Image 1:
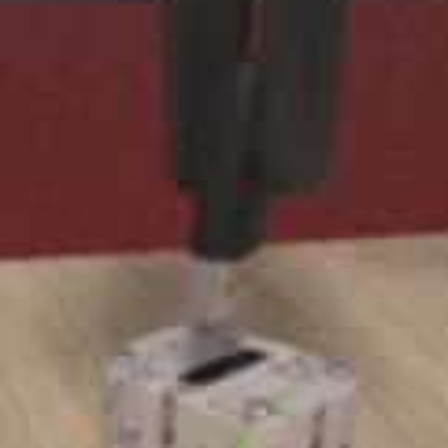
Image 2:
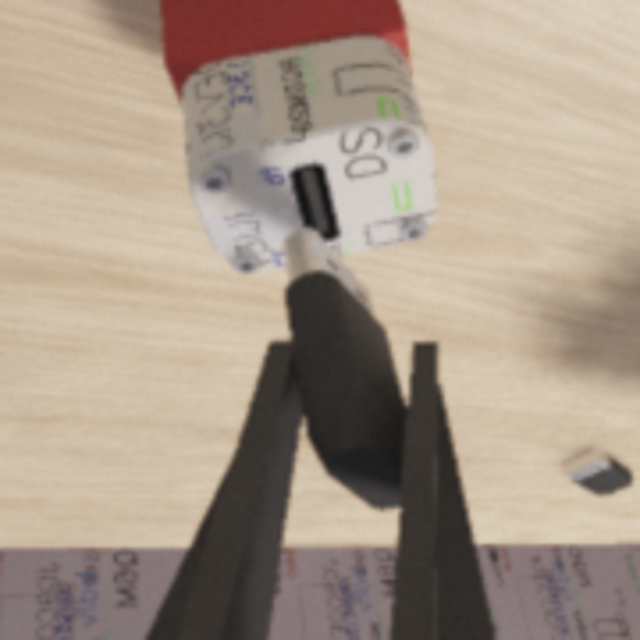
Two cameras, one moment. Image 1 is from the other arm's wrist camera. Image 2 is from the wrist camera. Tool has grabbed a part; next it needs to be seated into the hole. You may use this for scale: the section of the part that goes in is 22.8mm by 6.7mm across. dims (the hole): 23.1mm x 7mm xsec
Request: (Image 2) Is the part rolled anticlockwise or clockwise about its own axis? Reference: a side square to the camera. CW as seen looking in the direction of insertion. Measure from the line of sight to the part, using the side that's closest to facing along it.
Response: Anticlockwise
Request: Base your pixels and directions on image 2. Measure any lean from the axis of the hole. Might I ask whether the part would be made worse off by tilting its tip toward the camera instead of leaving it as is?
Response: No
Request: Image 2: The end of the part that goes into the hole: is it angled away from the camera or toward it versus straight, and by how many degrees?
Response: Away from the camera, 9°
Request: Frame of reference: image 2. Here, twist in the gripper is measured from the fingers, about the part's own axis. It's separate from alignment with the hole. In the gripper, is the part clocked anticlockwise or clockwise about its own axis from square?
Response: Anticlockwise
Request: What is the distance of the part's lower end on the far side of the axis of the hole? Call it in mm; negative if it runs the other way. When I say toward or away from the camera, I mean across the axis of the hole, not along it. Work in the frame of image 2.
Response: 3.2
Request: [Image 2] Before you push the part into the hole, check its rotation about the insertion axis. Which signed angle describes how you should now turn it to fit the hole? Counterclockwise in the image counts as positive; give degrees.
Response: -22°
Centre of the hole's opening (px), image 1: (224, 366)
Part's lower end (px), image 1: (216, 308)
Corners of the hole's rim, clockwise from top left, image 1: (172, 378), (247, 346), (275, 355), (200, 389)
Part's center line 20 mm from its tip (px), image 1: (233, 206)
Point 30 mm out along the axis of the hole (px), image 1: (231, 221)
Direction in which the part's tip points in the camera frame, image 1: [-0.15, 0.94, 0.30]
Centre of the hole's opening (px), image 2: (316, 205)
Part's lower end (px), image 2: (327, 268)
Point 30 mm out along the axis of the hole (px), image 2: (339, 332)
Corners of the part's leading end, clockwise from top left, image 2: (277, 241), (308, 223), (372, 293), (343, 309)
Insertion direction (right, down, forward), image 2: [-0.22, -0.81, 0.54]
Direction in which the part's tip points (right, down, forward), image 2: [-0.24, -0.71, 0.66]
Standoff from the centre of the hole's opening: 13.2 mm
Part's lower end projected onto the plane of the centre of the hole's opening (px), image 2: (317, 216)
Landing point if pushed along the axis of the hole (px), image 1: (213, 371)
